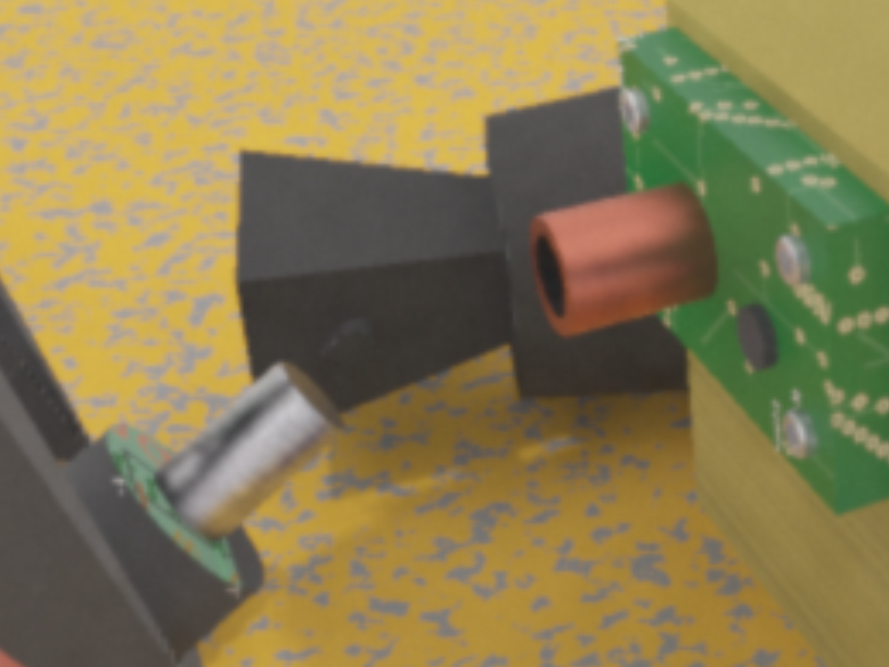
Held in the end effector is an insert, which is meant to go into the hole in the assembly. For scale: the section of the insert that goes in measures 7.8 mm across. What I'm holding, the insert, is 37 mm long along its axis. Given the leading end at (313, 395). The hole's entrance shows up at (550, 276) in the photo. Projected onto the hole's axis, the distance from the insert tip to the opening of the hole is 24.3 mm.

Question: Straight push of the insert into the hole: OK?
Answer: Not yet. Tilt the insert's tail end 27° toward the top of the picture and 21° toward the viewer, pivoting on its leading end. Move the insert 4.8 mm toward the top of the picture and 10.1 mm away from the viewer. Then slide it straight in.
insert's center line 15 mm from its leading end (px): (171, 520)
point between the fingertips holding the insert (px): (113, 588)
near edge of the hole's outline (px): (562, 272)
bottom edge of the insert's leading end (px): (345, 431)
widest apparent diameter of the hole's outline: 87 px
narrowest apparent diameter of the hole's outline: 23 px
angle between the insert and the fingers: 104°
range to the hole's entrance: 18.9 cm
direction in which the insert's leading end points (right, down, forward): [0.74, -0.66, 0.10]
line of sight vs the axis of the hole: 75°
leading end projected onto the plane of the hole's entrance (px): (593, 321)
